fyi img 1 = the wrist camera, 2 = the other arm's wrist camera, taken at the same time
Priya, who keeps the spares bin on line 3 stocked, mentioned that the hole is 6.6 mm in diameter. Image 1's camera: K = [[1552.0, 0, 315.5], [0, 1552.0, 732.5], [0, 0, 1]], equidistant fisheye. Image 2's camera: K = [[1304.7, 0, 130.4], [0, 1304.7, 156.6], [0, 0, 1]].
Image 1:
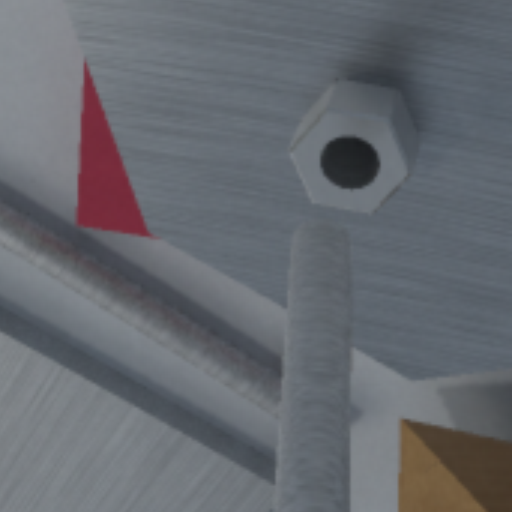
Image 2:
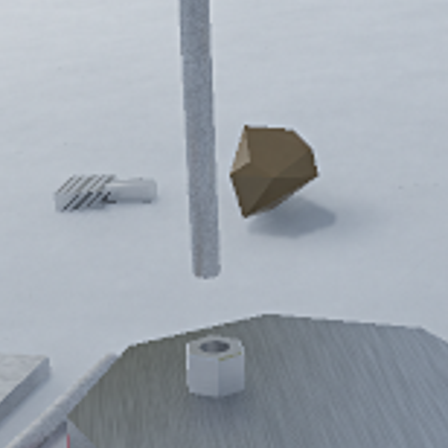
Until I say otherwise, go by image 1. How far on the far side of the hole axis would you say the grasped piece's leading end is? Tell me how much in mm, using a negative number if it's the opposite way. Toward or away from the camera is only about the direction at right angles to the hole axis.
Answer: 1.2
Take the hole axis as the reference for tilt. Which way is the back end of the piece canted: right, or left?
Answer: It's canted right.
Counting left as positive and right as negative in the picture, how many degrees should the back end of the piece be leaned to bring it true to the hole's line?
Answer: 8°
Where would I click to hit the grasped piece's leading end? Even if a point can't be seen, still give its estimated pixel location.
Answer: (321, 244)
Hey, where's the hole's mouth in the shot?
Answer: (349, 162)
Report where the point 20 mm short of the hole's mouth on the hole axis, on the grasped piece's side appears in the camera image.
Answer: (321, 247)
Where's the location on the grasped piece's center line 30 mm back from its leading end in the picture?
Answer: (314, 422)
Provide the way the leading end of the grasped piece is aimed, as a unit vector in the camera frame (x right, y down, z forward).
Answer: [0.02, -0.75, 0.66]
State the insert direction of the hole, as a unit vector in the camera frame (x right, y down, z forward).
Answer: [0.16, -0.71, 0.68]
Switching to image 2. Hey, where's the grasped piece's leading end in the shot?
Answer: (206, 271)
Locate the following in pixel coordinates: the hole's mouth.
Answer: (214, 346)
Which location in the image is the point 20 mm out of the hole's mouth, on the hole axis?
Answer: (211, 259)
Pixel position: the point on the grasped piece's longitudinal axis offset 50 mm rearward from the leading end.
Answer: (196, 49)
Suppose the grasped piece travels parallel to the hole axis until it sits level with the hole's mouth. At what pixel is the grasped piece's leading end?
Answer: (209, 346)
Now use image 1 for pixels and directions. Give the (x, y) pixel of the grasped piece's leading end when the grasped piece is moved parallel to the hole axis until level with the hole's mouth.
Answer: (346, 171)
